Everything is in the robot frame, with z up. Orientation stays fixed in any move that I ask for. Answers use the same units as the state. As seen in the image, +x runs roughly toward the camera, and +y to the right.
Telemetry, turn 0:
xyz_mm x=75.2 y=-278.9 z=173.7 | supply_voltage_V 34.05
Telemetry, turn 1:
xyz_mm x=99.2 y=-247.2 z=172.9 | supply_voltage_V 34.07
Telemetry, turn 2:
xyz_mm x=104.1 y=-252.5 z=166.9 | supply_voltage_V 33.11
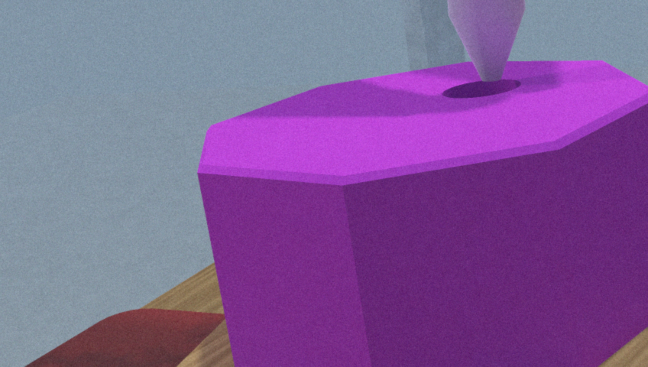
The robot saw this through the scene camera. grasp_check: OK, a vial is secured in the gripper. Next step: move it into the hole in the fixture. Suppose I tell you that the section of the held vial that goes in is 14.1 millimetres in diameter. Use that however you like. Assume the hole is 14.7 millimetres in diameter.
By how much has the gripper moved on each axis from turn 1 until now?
x=4.9 y=-5.3 z=-6.0
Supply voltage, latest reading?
33.11 V
